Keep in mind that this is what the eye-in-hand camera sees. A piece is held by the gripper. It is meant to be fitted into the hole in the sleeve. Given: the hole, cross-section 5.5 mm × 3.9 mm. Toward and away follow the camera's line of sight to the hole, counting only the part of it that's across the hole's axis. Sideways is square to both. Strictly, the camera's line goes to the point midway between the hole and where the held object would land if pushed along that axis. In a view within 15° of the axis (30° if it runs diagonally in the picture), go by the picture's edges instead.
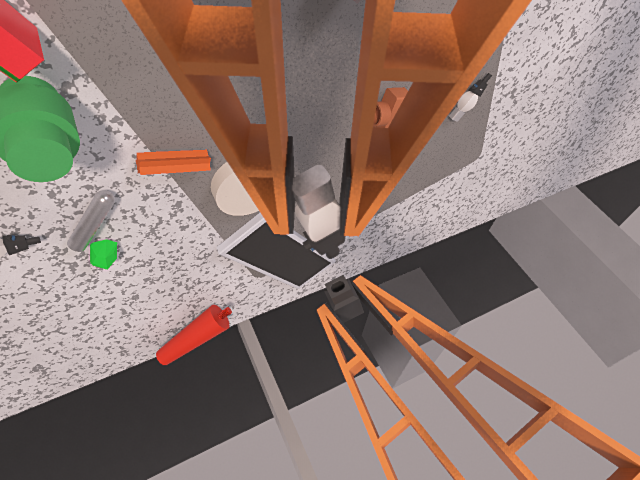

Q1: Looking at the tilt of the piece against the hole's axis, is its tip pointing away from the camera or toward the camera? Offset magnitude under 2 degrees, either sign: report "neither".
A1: neither
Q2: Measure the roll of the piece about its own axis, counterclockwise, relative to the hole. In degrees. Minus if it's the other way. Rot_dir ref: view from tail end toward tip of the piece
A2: 5.0
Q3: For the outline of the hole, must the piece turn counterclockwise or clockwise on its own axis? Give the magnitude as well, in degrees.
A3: Clockwise, 5.0 degrees
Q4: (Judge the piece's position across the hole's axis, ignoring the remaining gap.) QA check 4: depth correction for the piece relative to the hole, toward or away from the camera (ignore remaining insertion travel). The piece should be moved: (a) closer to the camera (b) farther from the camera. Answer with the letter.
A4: a
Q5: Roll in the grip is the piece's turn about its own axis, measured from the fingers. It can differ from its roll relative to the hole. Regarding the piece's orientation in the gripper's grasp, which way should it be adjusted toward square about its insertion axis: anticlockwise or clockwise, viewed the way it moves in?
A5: Clockwise
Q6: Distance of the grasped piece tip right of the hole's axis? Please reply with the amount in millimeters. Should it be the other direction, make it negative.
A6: 3.3
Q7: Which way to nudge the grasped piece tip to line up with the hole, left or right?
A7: Left
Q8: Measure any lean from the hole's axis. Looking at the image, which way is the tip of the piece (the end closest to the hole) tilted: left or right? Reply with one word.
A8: left
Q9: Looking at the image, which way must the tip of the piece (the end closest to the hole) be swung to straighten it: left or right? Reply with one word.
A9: right
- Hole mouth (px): [337, 286]
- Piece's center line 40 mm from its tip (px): [312, 190]
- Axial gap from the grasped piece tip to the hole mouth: 25.4 mm
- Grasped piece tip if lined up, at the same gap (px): [325, 261]
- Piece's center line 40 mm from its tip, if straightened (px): [307, 192]
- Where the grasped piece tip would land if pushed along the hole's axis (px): [343, 279]
